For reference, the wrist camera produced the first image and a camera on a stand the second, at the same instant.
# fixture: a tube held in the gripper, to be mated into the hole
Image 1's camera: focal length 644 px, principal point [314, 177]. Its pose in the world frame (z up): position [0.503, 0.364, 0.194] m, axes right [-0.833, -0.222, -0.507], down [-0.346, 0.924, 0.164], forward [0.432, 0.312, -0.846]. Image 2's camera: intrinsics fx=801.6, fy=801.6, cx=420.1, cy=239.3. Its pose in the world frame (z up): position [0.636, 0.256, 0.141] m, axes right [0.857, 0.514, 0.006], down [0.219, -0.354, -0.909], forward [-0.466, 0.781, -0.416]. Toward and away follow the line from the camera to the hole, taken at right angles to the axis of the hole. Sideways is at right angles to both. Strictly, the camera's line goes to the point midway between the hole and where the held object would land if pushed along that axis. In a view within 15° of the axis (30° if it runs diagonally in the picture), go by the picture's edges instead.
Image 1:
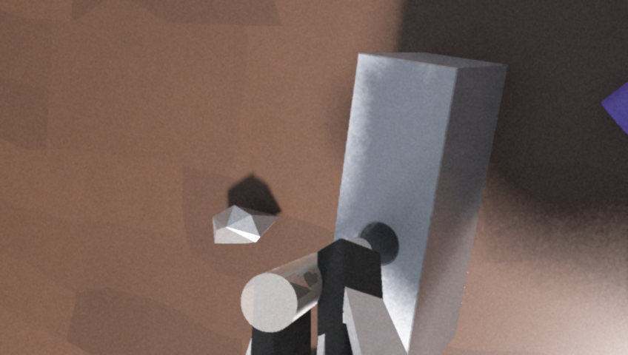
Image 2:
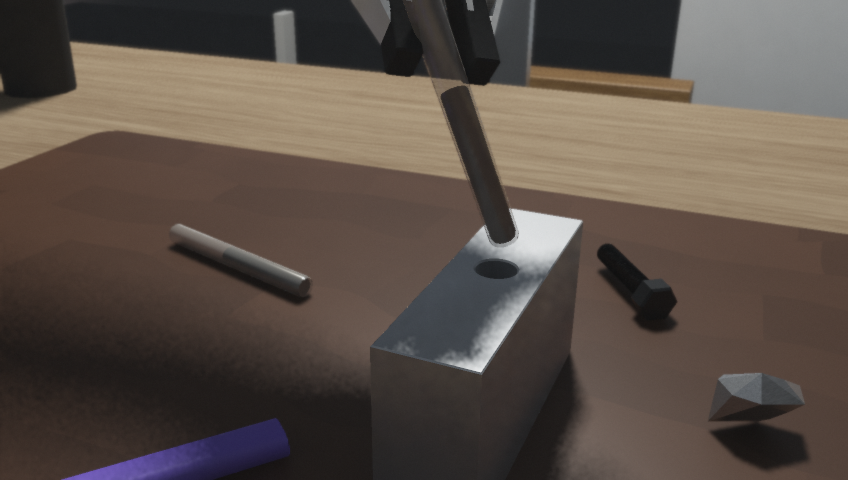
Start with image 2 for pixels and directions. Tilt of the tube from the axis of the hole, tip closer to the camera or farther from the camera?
farther
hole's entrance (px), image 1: [378, 243]
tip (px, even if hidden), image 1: [357, 252]
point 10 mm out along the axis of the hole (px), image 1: [361, 253]
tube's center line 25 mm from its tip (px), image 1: [338, 263]
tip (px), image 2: [504, 239]
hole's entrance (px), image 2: [496, 268]
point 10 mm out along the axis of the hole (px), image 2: [498, 233]
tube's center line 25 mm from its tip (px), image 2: [476, 156]
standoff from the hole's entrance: 8.5 mm
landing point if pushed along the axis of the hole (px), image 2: [503, 268]
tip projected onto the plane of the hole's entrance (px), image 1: [371, 244]
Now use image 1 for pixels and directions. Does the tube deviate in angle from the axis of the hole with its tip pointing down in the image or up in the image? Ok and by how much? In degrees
0°
